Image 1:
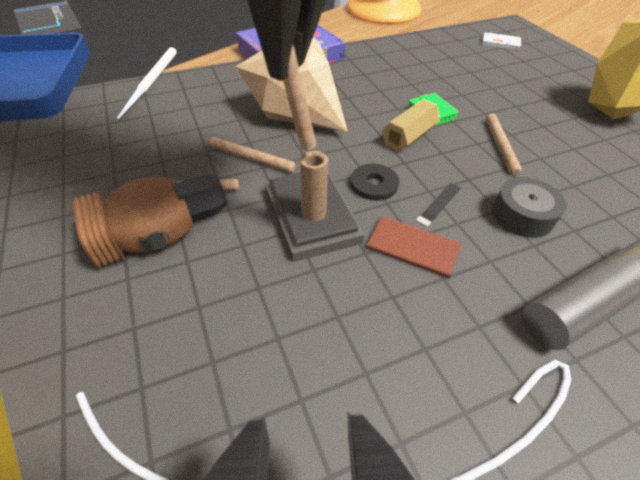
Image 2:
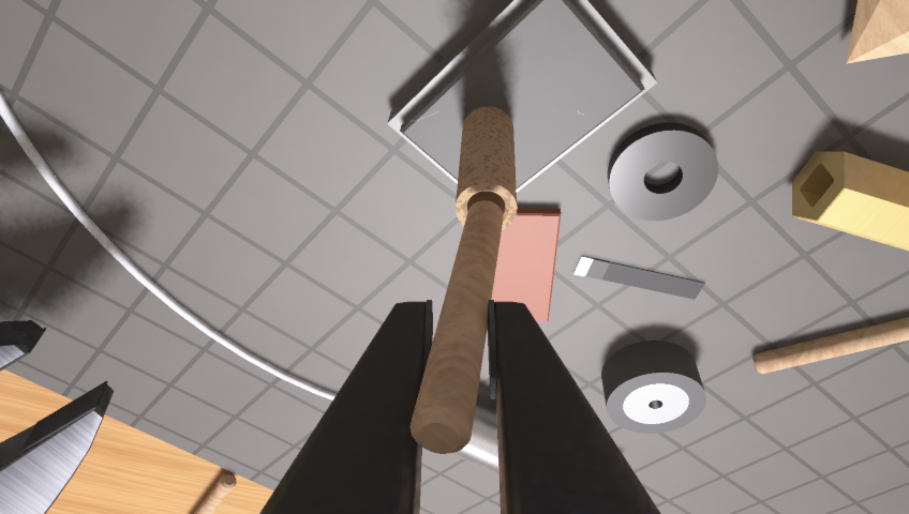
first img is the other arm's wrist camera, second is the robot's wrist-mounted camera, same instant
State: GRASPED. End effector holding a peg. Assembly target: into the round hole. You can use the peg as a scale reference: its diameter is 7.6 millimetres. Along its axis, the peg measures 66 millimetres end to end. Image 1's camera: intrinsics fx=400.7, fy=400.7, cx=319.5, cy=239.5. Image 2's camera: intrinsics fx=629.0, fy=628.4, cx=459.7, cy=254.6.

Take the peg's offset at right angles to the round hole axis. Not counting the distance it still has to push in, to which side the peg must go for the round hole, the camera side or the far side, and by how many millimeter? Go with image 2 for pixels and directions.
To the far side, 3 mm.
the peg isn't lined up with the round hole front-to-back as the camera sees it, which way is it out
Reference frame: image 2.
forward, toward the camera
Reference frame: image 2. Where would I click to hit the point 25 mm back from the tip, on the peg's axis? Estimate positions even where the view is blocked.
(473, 272)
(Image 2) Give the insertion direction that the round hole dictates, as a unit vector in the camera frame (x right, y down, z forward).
[0.05, -0.63, 0.78]
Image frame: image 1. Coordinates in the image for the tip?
(308, 147)
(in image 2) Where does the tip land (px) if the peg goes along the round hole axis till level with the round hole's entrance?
(486, 198)
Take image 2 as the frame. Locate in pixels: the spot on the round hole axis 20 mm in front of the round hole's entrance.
(484, 267)
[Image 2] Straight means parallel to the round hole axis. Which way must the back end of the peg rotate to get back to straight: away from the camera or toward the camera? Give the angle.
Away from the camera, 11°
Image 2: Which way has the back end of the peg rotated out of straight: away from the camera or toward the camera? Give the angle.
Toward the camera, 11°
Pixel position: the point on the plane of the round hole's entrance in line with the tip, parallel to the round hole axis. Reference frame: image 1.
(309, 157)
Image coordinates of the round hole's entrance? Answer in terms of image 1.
(314, 159)
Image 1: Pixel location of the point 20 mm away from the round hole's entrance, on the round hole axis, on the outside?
(314, 124)
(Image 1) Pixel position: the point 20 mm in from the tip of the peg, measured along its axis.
(299, 110)
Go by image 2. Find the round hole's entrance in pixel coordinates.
(486, 209)
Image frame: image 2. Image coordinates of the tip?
(485, 214)
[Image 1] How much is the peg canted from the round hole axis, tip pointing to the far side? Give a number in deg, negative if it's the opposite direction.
-1
